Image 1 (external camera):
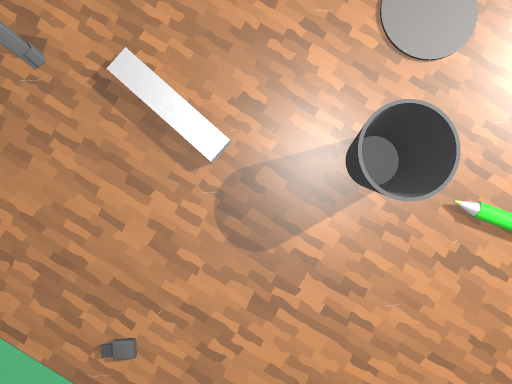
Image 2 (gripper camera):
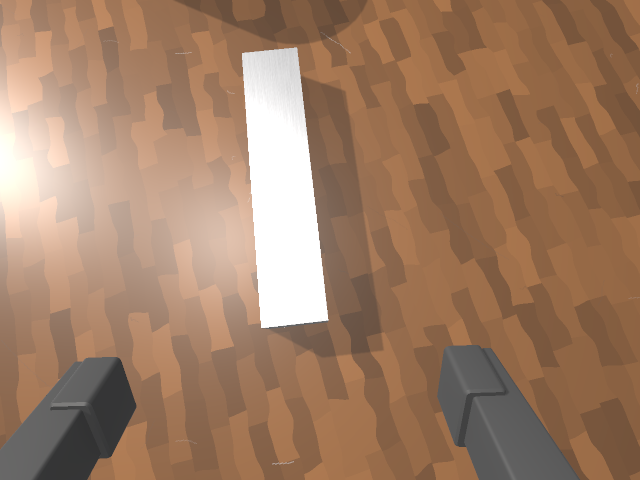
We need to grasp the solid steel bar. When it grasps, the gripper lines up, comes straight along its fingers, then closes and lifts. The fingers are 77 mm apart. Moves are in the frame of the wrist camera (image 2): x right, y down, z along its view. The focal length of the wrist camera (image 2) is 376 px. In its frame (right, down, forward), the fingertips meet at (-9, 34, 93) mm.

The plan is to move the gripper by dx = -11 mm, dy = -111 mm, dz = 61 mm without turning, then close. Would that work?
No.

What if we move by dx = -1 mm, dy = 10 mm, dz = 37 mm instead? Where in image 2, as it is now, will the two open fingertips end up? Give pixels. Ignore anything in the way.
(180, 372) and (401, 364)

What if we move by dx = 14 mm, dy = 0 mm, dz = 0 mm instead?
(184, 384) and (494, 374)

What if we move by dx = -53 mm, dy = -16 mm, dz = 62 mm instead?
(78, 287) and (264, 281)
